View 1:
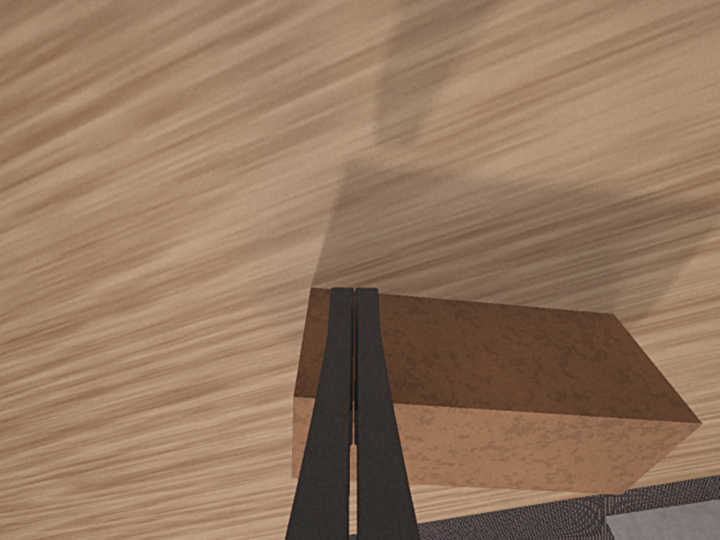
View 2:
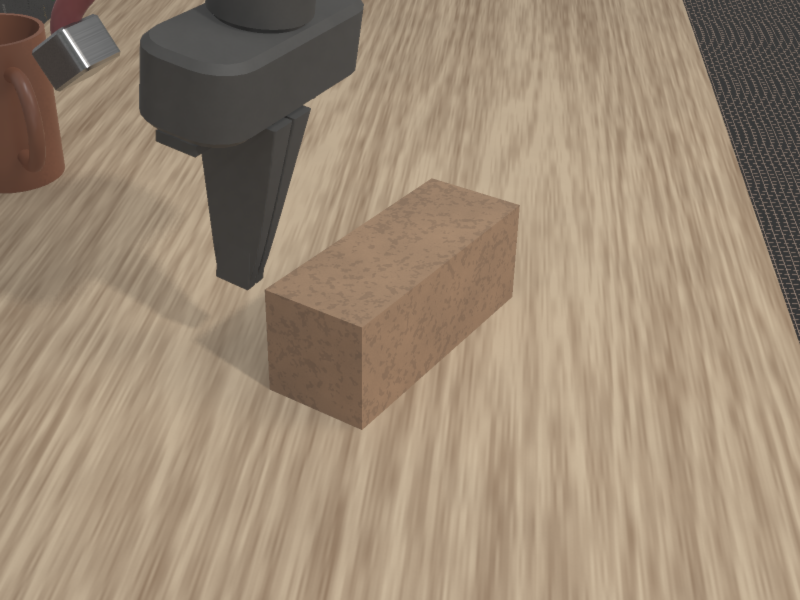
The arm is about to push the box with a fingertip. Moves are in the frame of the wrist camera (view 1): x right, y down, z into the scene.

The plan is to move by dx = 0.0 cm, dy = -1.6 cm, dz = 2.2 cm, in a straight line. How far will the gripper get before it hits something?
All the way
